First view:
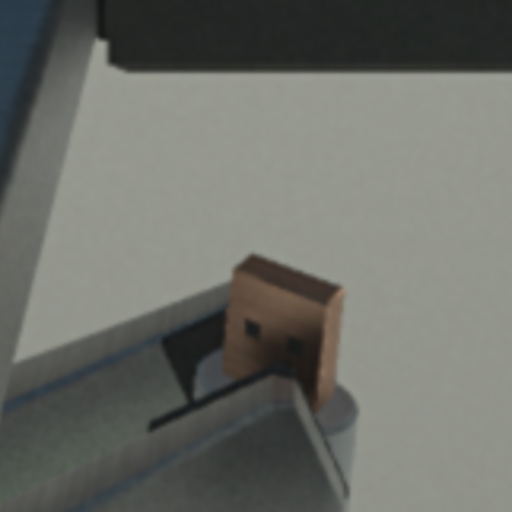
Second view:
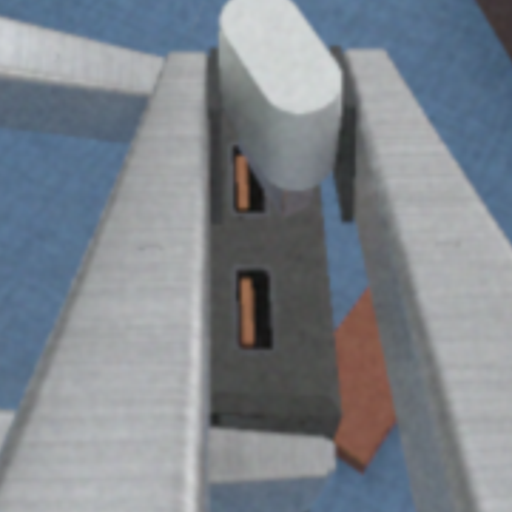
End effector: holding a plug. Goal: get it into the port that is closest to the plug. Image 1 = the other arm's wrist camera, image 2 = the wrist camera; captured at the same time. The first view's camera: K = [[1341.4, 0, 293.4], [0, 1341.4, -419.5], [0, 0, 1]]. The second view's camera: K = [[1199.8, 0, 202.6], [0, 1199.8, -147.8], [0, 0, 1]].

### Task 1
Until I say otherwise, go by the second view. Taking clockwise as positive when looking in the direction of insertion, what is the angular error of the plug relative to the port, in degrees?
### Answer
-27.6°
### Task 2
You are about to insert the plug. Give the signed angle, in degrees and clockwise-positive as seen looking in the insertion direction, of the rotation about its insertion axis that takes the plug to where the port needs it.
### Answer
+27.6°
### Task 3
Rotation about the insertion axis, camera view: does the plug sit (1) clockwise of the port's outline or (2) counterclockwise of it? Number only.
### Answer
2
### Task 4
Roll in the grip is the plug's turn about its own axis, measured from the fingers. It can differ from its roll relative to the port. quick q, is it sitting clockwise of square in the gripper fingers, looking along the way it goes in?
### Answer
no
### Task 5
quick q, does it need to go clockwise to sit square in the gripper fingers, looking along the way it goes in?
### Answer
yes
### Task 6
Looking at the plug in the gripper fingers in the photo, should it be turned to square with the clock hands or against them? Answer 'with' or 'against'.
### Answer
with
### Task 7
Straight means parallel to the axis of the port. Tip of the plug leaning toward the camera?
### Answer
No
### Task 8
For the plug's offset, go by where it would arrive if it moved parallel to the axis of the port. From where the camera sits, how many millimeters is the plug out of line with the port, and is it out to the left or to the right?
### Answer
1 mm, to the left
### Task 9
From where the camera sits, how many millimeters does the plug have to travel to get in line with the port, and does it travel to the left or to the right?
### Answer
1 mm, to the right
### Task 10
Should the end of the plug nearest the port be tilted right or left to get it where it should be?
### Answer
left
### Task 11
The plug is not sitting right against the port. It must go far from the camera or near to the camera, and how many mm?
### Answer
Near to the camera, by 4 mm.
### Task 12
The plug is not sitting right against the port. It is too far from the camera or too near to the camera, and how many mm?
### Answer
Too far from the camera, by 4 mm.
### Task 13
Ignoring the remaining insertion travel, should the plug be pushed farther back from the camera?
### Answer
No.
